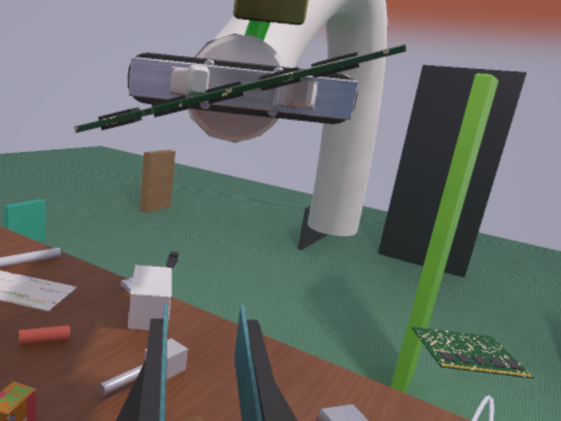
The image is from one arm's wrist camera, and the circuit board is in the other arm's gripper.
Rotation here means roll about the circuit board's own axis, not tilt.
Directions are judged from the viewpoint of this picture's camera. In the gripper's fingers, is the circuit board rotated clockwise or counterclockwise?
Counterclockwise
